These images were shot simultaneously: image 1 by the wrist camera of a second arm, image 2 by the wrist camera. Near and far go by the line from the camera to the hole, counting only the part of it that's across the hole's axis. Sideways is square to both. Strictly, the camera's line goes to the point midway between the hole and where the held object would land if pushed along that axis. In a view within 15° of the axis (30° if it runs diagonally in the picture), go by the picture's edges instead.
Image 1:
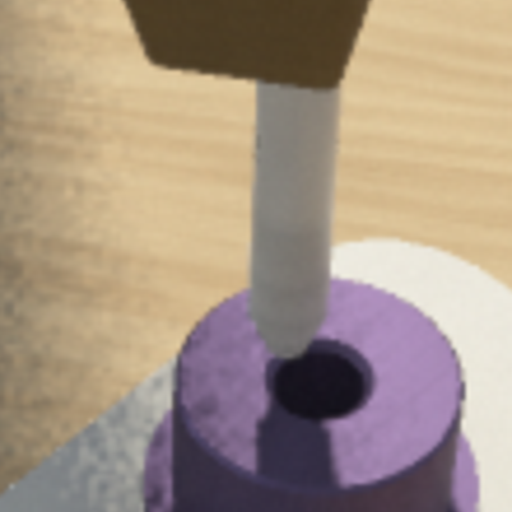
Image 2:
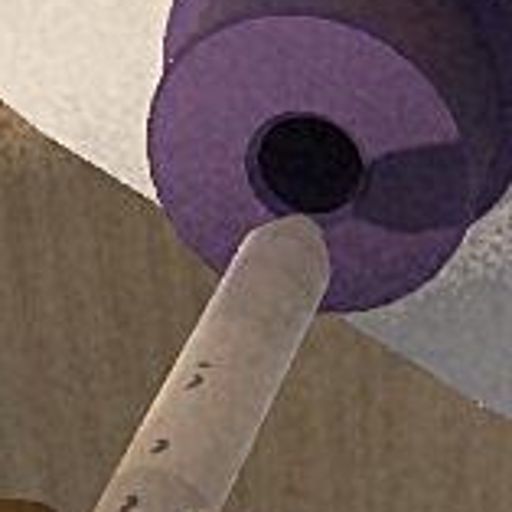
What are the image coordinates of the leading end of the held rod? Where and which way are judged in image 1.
(286, 342)
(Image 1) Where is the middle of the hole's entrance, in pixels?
(319, 379)
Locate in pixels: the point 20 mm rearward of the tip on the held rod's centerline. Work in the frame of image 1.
(297, 121)
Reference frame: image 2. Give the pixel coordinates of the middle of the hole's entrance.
(308, 170)
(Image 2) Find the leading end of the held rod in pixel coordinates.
(299, 236)
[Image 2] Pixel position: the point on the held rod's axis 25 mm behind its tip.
(166, 494)
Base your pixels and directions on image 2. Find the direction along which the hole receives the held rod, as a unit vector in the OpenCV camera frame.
[0.17, -0.62, 0.77]
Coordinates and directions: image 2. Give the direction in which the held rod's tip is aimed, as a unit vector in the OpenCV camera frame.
[0.20, -0.63, 0.75]
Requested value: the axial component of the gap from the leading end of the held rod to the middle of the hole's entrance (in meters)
0.0033 m
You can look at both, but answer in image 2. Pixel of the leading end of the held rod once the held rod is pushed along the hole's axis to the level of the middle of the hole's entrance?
(312, 208)
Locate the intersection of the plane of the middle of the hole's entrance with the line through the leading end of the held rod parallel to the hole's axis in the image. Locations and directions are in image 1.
(283, 375)
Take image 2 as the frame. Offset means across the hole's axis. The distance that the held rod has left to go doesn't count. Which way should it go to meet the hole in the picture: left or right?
Left
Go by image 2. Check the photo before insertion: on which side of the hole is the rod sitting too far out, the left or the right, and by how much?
The right, 1.2 mm
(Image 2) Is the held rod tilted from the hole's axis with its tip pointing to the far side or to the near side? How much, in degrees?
near side, 1.9 deg
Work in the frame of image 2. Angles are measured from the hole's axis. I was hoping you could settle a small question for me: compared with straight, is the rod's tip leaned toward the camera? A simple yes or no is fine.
Yes
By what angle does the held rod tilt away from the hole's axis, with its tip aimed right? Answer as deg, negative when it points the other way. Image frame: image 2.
1.5
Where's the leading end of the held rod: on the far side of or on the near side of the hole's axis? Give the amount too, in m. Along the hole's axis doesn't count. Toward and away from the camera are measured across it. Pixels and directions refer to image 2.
far side, 0.0022 m
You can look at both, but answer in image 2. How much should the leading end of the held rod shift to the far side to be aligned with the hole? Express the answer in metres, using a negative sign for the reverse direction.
-0.0022
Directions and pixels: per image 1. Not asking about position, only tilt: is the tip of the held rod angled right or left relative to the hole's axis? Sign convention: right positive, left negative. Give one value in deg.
0.9
